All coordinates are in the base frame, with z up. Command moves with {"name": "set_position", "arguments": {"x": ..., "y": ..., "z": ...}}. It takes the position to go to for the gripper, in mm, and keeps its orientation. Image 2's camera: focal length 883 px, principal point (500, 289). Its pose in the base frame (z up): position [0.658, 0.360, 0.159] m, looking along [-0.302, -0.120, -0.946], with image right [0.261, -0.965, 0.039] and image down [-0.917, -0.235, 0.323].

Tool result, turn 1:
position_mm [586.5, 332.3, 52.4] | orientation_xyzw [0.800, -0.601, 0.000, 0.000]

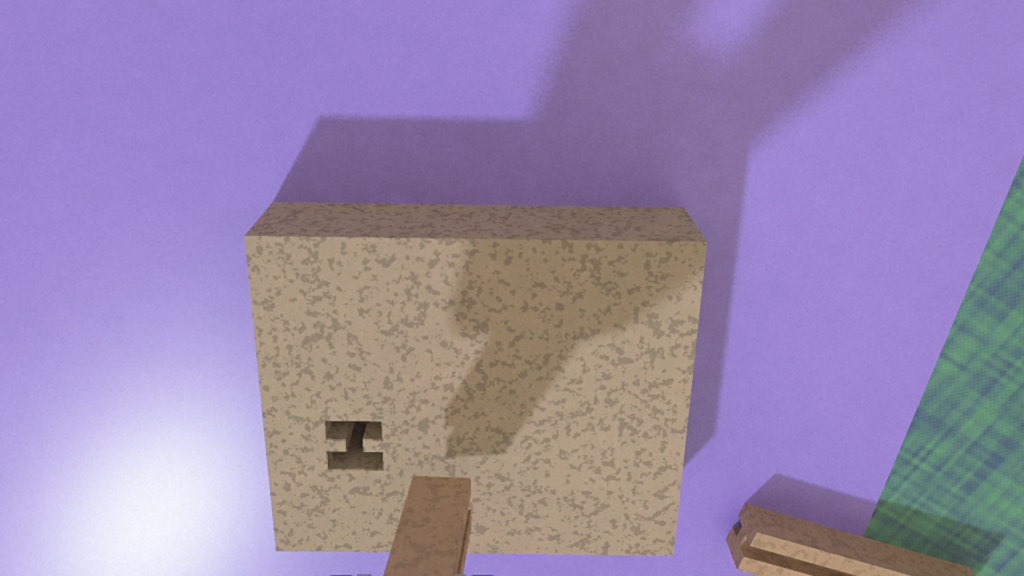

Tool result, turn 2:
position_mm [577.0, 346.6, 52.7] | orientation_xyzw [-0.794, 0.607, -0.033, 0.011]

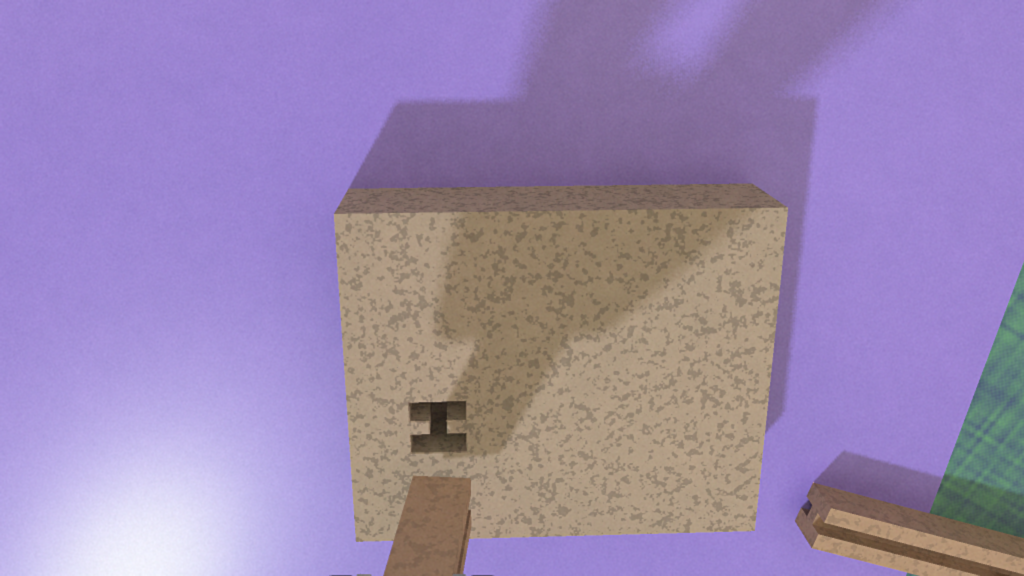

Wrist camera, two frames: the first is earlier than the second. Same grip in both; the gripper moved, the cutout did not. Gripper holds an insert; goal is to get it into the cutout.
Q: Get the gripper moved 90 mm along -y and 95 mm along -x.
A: {"name": "set_position", "arguments": {"x": 482.0, "y": 256.6, "z": 52.7}}

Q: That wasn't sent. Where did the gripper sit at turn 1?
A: [586.5, 332.3, 52.4]
